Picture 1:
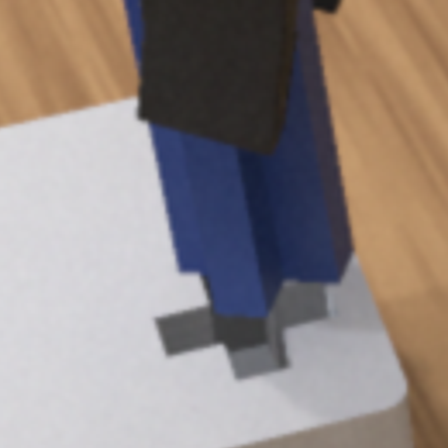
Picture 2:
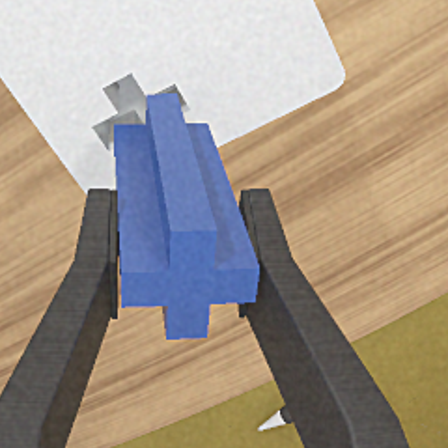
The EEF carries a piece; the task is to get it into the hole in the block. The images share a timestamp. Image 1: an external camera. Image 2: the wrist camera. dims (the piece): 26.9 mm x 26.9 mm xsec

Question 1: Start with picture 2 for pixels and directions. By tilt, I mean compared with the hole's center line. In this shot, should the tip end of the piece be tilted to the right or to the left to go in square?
It should be tilted to the right.
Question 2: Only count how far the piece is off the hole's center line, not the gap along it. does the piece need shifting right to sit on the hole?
no
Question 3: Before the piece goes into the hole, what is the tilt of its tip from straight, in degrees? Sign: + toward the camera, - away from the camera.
-3.5°
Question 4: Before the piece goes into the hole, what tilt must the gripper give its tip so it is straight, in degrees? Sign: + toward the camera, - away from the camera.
+3.5°
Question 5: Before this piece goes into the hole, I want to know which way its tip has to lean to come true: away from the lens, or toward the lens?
Toward the lens
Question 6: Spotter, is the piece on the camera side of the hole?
No
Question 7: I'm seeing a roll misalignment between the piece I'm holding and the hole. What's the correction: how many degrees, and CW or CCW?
30.1° CCW
